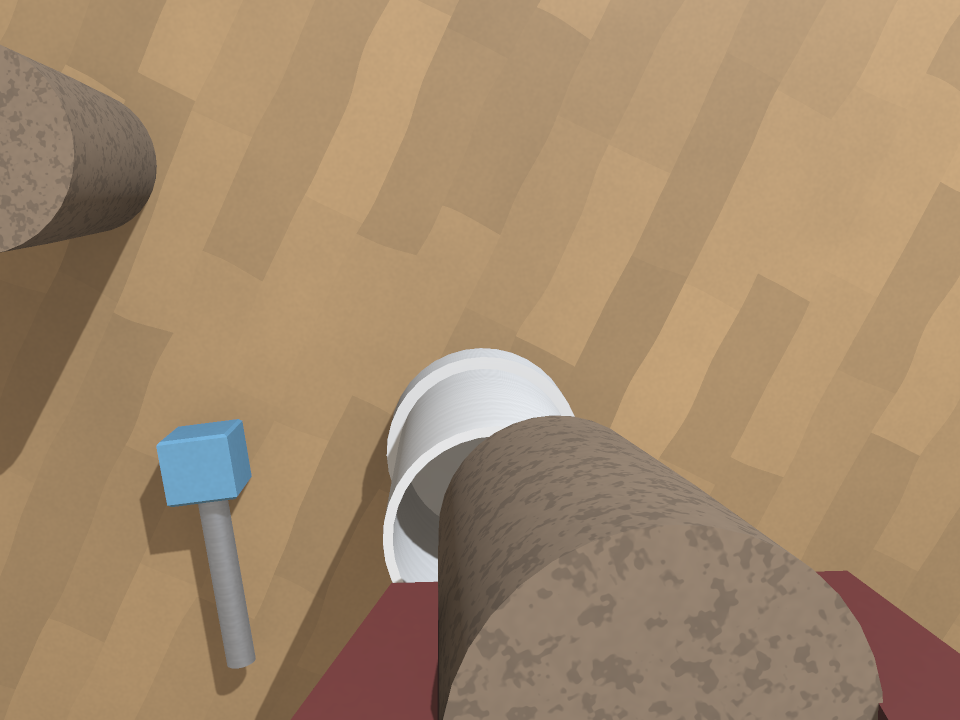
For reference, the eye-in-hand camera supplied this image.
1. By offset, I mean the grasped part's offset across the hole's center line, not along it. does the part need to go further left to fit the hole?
yes

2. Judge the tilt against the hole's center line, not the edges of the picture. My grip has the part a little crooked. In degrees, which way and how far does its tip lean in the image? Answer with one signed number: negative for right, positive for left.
3°

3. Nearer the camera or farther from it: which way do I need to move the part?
Farther from it.
